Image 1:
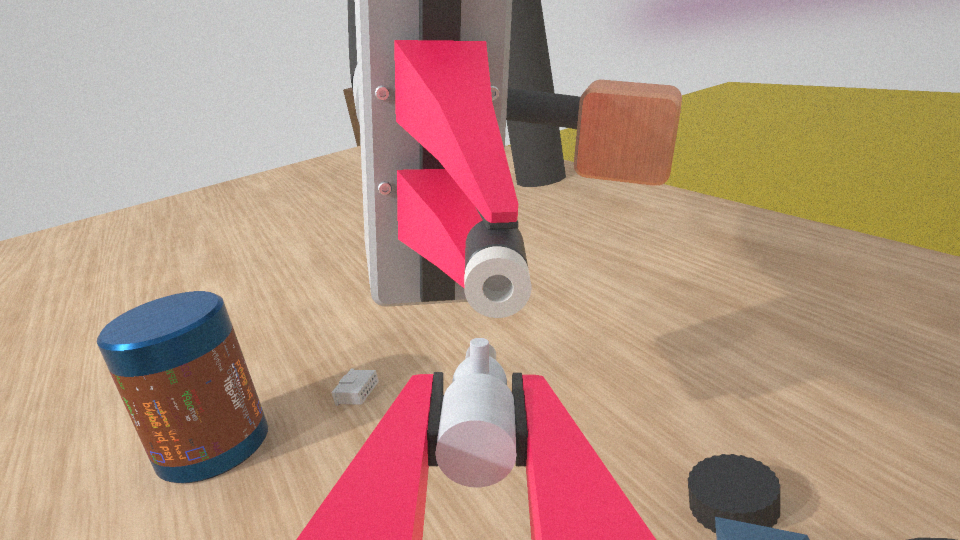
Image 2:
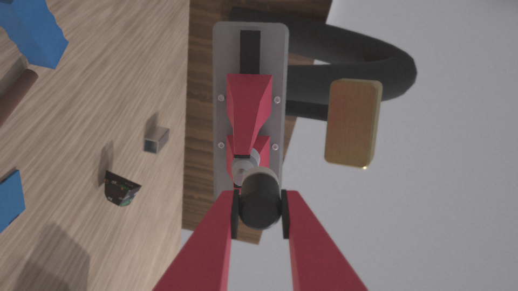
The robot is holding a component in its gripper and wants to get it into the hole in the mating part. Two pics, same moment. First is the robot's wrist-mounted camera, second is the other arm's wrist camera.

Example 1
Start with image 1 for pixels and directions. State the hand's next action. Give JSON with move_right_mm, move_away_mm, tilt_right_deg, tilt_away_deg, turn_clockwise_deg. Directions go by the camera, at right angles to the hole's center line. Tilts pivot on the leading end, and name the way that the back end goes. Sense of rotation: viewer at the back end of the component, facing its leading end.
{"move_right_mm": 3.9, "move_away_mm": -7.9, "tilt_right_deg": 2, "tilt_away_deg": 4, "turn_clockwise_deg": 0}
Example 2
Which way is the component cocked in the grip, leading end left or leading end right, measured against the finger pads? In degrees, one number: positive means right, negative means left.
2
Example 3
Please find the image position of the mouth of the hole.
(497, 288)
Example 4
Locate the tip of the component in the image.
(481, 353)
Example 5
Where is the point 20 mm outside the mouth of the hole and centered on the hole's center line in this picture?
(501, 339)
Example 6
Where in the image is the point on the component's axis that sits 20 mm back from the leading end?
(478, 411)
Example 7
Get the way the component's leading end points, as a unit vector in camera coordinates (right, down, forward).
[0.02, -0.37, 0.93]
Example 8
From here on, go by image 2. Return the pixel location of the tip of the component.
(240, 179)
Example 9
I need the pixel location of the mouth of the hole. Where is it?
(260, 183)
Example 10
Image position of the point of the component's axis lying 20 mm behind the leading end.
(245, 165)
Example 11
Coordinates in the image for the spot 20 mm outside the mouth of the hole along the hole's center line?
(260, 165)
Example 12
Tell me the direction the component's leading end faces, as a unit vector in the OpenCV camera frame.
[-0.07, 0.25, -0.97]
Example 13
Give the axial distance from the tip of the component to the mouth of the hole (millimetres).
12.0
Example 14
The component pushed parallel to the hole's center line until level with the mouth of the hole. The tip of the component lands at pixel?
(238, 191)
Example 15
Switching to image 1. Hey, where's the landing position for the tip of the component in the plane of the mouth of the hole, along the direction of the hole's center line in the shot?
(480, 323)
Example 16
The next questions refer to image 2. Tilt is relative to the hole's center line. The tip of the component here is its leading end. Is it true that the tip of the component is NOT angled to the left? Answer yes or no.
no
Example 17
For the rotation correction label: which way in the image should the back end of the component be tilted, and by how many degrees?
Left, 4°
